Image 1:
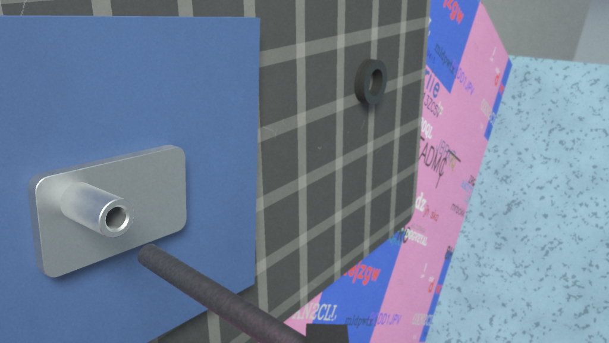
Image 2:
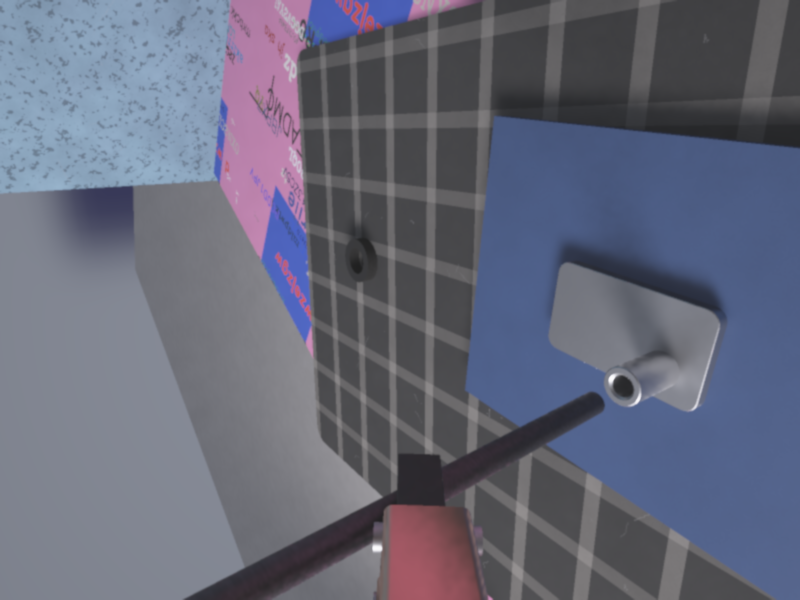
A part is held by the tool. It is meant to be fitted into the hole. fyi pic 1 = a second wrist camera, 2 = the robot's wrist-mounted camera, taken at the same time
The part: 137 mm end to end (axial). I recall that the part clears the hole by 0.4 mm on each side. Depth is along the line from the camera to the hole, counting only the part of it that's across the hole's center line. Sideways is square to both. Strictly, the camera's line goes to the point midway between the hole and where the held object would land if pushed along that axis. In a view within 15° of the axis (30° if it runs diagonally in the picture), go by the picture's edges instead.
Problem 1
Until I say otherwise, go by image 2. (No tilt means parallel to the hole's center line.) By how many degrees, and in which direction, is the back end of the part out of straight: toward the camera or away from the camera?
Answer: 4°, toward the camera
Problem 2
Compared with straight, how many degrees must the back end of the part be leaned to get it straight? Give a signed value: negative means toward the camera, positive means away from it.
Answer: +4°
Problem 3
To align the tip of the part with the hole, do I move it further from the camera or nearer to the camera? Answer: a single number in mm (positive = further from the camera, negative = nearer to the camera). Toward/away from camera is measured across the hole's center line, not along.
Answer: 6.8
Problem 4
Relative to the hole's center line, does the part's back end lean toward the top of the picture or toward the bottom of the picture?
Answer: down
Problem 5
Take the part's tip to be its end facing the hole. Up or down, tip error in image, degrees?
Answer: Up 2°
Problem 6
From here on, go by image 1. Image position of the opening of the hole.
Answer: (117, 218)
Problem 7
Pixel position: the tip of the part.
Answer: (147, 254)
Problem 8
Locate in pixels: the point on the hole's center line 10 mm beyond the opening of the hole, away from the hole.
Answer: (133, 226)
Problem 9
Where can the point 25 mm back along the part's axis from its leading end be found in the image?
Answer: (193, 283)
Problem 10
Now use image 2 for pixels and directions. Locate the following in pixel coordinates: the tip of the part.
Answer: (594, 402)
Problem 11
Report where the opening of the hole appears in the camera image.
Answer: (621, 386)
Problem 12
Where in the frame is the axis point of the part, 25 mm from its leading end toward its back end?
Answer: (549, 427)
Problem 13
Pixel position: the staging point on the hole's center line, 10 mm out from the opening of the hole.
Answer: (604, 394)
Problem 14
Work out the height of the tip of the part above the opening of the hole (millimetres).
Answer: 24.9 mm
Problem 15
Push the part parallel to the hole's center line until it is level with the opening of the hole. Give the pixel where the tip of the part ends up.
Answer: (636, 383)
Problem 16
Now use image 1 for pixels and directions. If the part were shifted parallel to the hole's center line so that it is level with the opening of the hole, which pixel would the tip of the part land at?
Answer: (105, 233)
